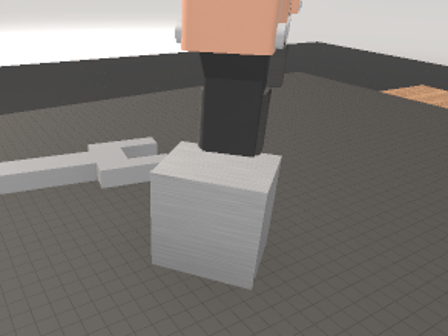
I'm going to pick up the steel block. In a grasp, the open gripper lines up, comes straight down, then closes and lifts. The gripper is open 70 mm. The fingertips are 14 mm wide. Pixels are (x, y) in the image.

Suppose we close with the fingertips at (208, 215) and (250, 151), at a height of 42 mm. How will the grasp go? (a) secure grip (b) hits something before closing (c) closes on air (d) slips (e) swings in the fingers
a
